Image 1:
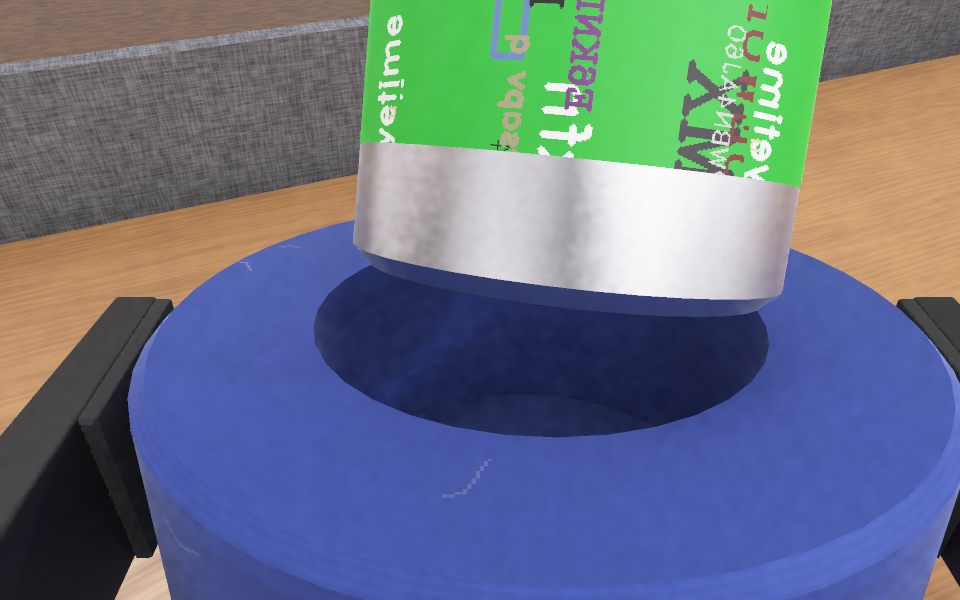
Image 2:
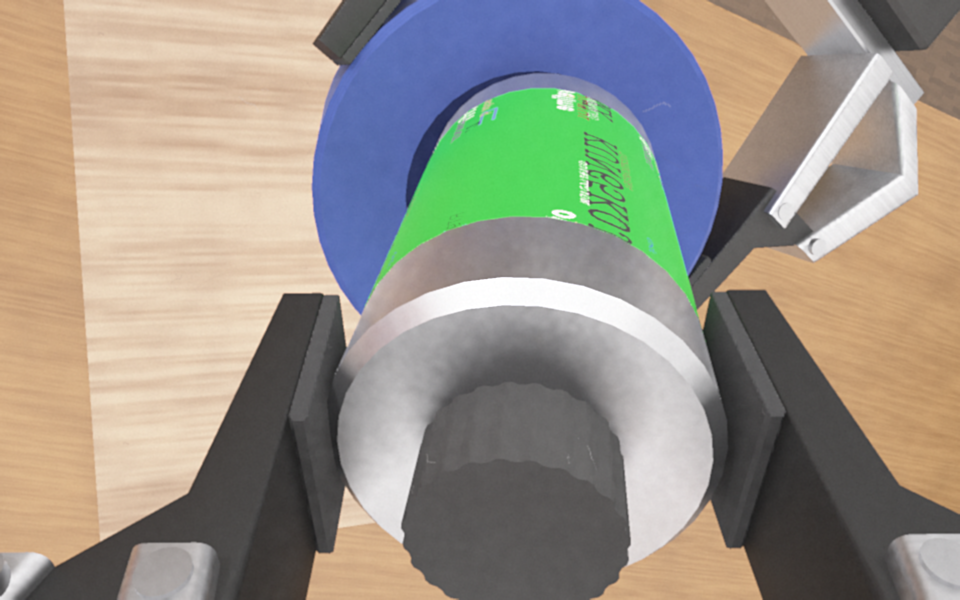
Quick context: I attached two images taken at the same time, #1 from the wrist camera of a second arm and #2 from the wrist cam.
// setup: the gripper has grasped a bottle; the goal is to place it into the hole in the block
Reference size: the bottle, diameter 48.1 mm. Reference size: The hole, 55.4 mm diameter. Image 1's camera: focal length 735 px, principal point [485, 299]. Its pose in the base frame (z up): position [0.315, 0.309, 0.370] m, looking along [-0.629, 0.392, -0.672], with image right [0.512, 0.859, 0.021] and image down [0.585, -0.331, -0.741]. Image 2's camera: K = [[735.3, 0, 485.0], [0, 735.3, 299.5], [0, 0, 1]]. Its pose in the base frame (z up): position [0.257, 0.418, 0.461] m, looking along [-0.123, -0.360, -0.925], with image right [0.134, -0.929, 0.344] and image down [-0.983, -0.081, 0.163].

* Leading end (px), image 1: [560, 277]
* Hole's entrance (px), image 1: [537, 309]
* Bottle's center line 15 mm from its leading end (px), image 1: [576, 147]
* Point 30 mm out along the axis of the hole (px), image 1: [545, 61]
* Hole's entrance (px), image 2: [528, 197]
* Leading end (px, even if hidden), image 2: [542, 183]
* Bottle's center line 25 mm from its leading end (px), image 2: [538, 235]
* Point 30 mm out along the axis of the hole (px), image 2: [561, 243]
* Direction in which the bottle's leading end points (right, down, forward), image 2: [0.10, -0.52, 0.85]
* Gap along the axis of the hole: 6 mm
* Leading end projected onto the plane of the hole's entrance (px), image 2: [535, 175]
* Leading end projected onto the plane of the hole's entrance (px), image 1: [558, 326]
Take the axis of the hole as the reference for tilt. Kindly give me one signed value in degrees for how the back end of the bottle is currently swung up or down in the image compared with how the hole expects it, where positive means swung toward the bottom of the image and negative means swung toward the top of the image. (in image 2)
+7°
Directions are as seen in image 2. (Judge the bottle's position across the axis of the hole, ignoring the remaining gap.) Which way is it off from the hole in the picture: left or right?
Right
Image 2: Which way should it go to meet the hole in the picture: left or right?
Left
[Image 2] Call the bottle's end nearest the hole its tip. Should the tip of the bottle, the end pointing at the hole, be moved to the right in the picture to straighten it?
No
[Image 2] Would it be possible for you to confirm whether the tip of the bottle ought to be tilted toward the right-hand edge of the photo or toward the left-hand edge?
It ought to be tilted toward the left-hand edge.
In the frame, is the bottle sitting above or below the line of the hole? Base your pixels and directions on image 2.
Above
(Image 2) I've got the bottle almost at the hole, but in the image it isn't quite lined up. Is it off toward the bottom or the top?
top
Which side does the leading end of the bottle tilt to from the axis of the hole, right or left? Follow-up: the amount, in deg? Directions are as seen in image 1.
4° left
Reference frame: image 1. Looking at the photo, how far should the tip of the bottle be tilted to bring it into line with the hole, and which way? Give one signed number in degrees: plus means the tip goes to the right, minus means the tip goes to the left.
4°
